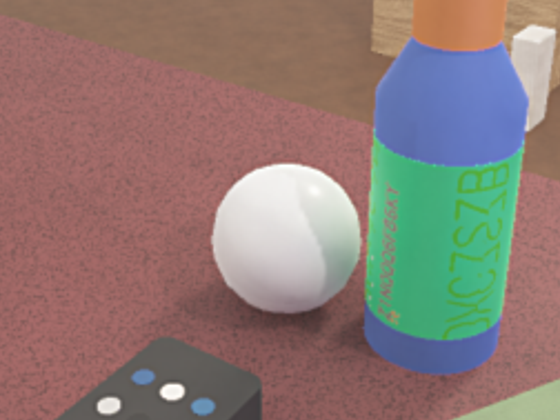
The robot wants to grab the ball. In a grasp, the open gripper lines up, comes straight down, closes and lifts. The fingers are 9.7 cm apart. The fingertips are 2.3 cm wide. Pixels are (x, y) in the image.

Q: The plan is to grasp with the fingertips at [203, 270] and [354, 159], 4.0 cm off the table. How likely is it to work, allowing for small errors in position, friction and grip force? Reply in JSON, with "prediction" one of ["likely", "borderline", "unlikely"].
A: {"prediction": "borderline"}
